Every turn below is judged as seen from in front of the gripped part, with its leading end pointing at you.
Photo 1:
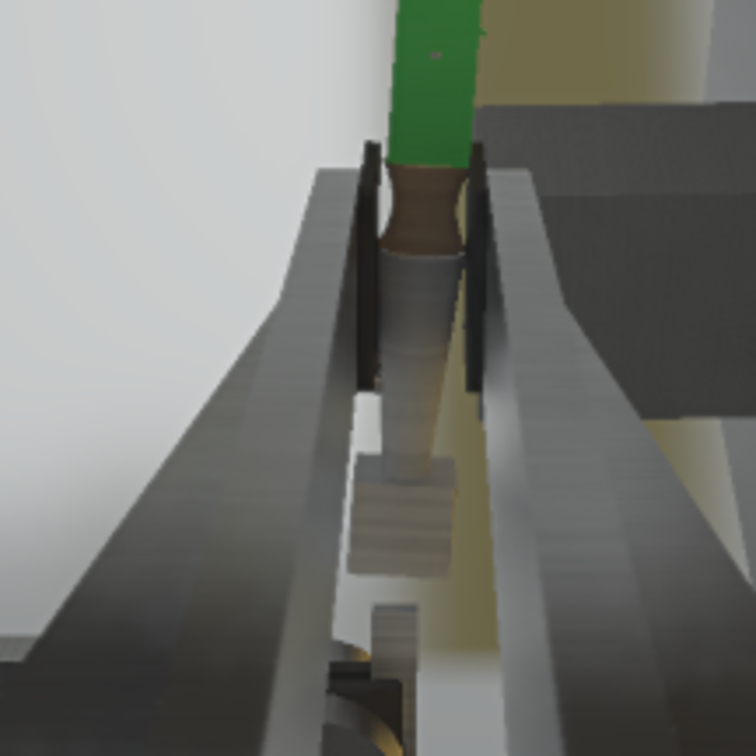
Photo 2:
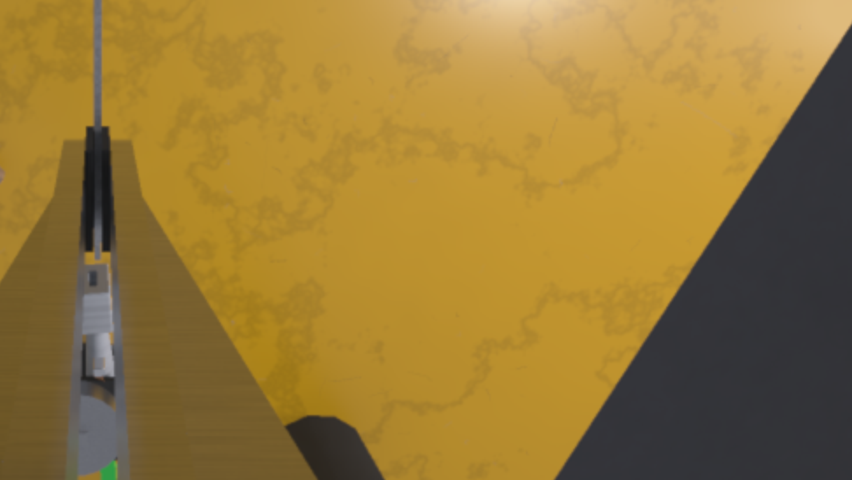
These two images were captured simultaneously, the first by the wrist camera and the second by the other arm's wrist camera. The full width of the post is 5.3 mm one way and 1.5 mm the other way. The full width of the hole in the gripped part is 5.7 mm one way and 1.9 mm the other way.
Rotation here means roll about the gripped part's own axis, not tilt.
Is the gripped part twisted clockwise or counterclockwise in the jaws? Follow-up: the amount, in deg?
0°
